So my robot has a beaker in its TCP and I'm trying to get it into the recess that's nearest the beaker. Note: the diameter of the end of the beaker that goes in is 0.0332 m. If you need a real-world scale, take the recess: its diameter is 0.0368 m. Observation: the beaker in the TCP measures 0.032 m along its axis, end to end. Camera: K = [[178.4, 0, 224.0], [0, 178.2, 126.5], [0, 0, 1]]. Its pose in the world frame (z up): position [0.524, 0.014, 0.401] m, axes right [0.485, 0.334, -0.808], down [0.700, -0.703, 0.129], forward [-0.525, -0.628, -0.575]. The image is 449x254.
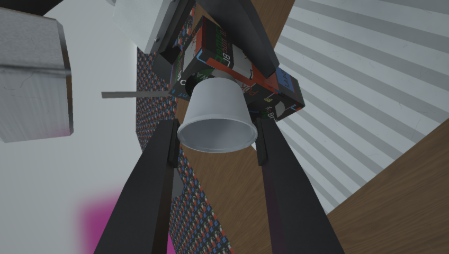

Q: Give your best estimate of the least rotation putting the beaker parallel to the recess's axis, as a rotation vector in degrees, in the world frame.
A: [0, 1, 0]
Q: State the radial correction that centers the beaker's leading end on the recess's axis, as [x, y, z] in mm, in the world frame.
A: [-2.3, -3.9, 2.3]
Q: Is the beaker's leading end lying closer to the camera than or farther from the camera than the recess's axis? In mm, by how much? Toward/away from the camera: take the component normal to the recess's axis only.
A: 2.9 mm closer
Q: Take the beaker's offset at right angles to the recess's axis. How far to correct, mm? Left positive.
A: 4.2 mm
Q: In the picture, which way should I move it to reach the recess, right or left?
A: left
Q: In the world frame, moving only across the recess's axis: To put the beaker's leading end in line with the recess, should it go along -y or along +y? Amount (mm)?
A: 3.9 mm -y
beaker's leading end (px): (217, 95)
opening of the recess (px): (211, 89)
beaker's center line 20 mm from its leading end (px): (217, 121)
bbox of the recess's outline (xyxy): [185, 69, 237, 104]
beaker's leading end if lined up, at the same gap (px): (211, 98)
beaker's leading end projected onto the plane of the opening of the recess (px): (217, 86)
